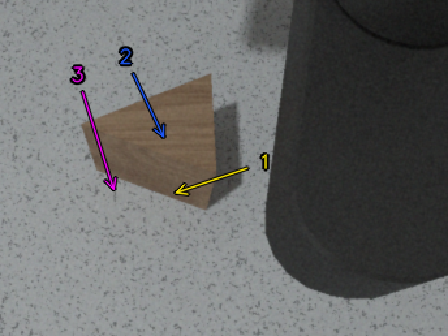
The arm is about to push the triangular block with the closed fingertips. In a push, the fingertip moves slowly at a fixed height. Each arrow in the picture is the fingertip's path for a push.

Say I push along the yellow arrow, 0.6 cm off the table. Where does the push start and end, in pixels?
From [247, 168] to [176, 192]

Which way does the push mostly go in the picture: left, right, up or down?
left

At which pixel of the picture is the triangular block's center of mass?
[168, 148]

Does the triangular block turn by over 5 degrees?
Yes.
